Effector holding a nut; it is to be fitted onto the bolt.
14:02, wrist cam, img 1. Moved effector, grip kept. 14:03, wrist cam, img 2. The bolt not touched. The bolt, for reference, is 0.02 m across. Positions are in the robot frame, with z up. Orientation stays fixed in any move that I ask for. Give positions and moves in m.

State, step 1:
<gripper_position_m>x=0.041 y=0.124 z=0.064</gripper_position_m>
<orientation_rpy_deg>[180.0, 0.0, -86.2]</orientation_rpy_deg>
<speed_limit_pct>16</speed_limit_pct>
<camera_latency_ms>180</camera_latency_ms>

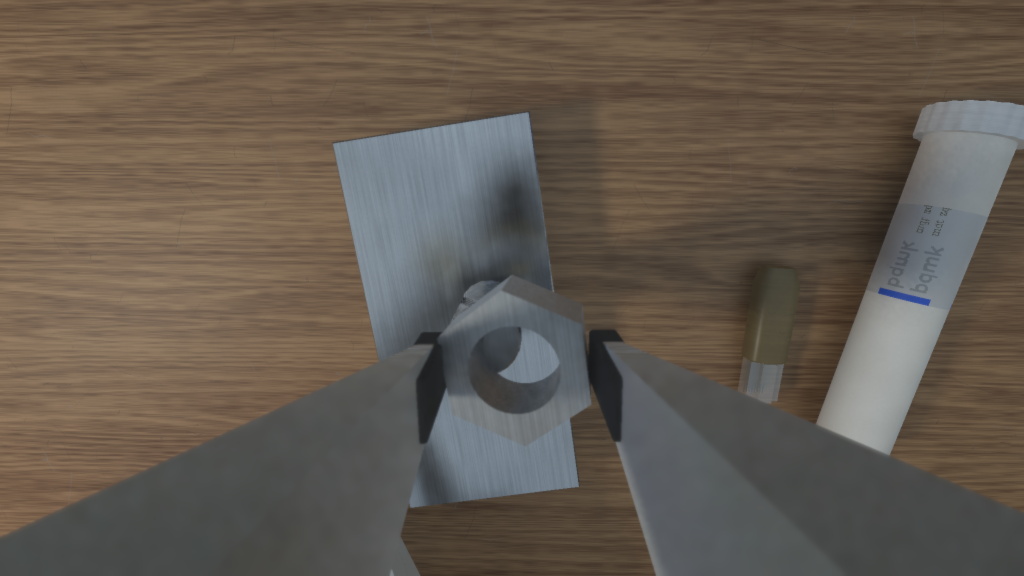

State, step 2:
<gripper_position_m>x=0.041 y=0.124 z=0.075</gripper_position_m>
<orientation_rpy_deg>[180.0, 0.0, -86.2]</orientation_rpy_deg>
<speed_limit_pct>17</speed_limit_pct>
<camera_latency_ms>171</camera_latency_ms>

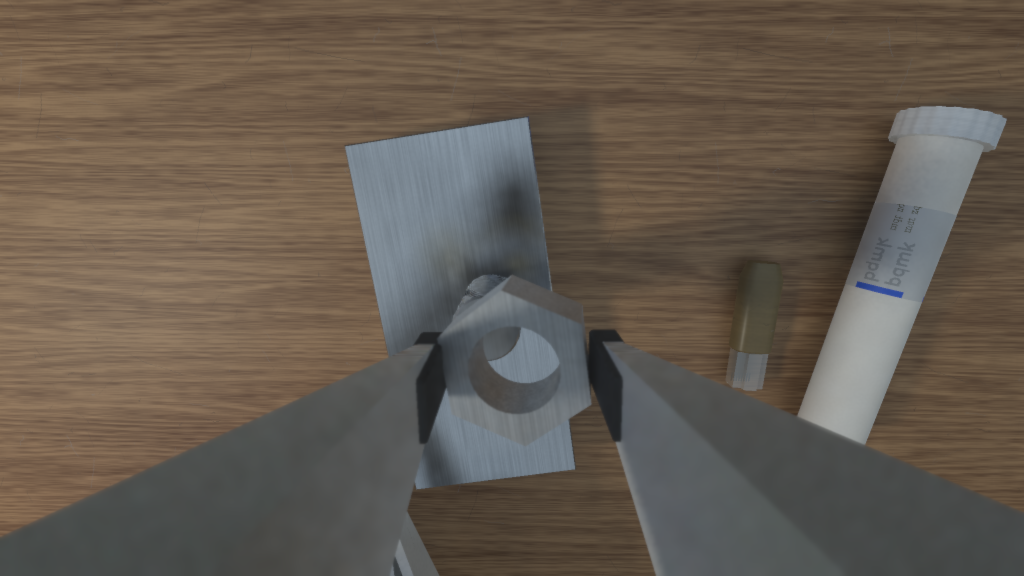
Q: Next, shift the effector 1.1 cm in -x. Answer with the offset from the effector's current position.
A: x=-0.011 y=0.000 z=0.000
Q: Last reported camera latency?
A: 171 ms
